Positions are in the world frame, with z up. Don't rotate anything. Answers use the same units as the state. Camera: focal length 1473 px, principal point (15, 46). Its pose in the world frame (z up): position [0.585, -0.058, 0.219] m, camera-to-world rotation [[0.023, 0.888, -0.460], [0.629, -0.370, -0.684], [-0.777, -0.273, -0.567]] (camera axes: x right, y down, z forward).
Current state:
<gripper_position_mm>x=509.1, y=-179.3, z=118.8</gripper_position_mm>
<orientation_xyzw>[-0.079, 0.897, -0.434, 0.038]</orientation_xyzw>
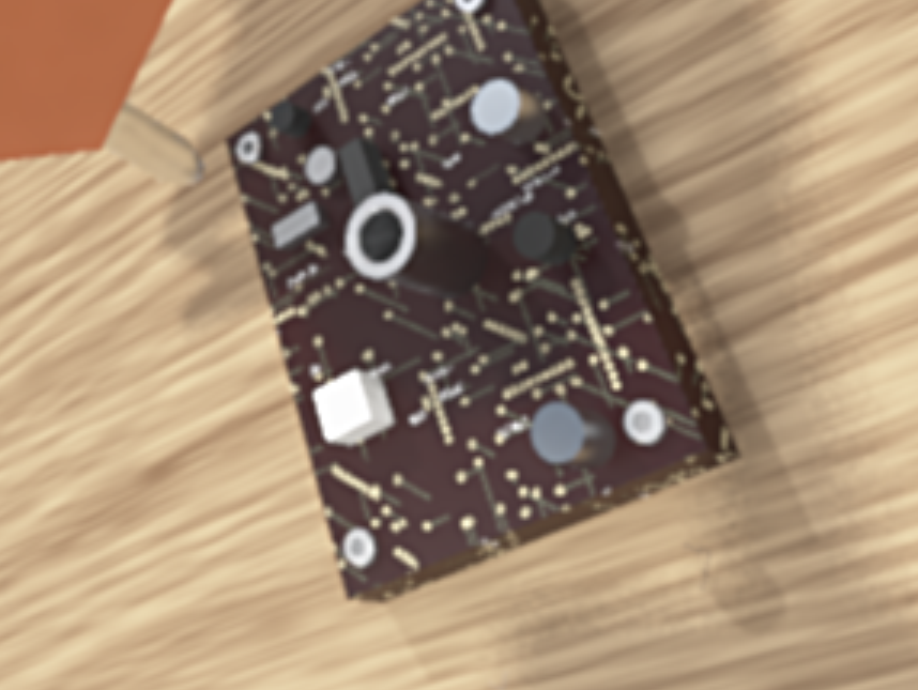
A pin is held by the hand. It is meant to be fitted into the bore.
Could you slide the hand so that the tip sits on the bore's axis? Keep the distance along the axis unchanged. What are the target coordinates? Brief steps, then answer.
Now at x=509.1, y=-179.3, z=118.8
Move by x=0.6, y=0.1, z=0.0
x: 509.1 + 0.6 = 509.7
y: -179.3 + 0.1 = -179.2
z: 118.8 + 0.0 = 118.8
=> x=509.7, y=-179.2, z=118.8

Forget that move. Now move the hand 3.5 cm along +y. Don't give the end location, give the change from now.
x=0.0, y=35.0, z=0.0
